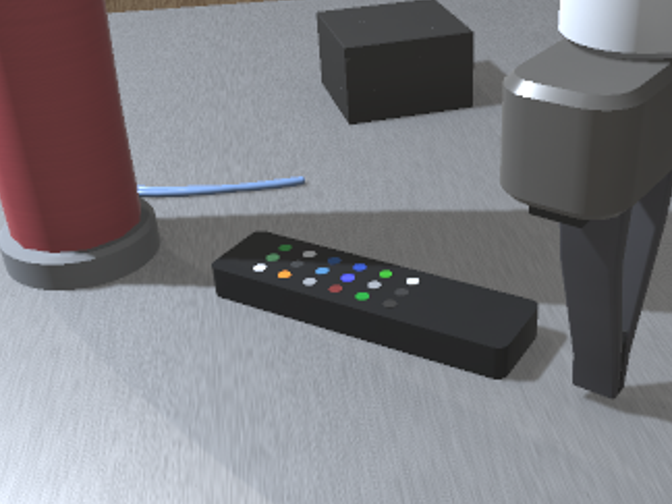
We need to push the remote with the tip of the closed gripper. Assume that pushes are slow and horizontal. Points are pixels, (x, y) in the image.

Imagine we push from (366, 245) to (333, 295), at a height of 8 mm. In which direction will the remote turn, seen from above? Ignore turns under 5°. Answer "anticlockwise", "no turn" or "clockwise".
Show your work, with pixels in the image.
In the image, it goes mostly down.
The center of mass is at (368, 298).
The push's line passes left of the center of mass.
Pushing down, left of the center of mass, turns it counterclockwise.
Answer: anticlockwise
